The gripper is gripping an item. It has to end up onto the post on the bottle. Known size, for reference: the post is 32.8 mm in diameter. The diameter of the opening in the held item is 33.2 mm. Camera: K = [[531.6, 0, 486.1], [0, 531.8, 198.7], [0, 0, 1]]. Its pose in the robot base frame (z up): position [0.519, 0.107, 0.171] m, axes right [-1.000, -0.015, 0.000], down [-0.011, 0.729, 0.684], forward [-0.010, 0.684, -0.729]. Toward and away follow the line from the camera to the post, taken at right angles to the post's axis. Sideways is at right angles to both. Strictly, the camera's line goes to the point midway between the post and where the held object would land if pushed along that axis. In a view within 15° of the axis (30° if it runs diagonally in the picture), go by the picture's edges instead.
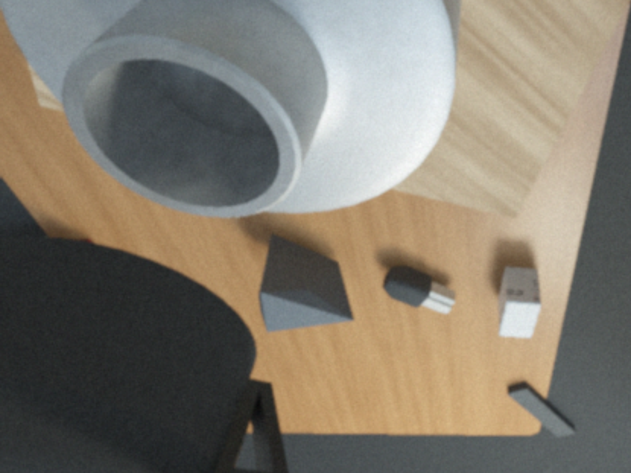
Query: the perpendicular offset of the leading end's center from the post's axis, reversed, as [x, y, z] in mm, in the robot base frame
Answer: [-5.3, -13.8, 0.0]
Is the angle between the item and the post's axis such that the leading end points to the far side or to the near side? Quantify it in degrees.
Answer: 0°
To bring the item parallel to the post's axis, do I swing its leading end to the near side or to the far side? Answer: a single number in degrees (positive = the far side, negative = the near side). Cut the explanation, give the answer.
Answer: 0
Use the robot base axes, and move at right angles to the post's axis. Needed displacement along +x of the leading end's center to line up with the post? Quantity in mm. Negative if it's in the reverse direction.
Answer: -5.3
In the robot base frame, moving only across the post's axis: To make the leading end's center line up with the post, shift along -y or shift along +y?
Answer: -y
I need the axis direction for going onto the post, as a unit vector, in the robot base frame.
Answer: [0.00, 0.00, -1.00]
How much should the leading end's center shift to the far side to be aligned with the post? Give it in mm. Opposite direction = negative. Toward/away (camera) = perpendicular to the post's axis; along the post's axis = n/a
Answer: -13.9
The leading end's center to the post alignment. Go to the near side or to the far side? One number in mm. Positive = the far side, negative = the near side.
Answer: -13.9
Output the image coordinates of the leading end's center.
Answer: x=113, y=329
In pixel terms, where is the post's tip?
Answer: x=185, y=141
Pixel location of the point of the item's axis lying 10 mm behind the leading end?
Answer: x=70, y=401
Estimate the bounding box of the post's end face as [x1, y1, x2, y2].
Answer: [64, 42, 295, 217]
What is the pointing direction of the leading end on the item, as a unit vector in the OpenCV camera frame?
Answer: [0.00, -0.68, 0.73]
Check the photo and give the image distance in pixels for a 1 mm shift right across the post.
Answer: 7.7
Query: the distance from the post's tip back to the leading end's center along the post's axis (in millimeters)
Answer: 23.0
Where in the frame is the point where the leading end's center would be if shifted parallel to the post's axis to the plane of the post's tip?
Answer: x=184, y=208
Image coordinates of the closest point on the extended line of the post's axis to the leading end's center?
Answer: x=103, y=262
